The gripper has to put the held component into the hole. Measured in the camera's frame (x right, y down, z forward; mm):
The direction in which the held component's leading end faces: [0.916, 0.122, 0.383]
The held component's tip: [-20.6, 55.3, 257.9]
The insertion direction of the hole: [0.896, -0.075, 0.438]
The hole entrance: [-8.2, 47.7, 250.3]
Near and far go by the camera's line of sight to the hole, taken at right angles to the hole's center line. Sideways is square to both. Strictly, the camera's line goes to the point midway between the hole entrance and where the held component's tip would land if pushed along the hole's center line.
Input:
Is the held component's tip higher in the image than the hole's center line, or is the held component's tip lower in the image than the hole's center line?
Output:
lower

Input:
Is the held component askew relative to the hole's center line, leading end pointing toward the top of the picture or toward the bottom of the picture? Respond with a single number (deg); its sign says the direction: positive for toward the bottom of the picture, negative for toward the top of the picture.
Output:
12

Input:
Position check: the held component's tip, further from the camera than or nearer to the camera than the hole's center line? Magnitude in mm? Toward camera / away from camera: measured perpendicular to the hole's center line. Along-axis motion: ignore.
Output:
further, 13.6 mm

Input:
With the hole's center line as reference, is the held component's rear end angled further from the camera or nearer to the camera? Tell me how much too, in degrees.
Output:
further, 1°
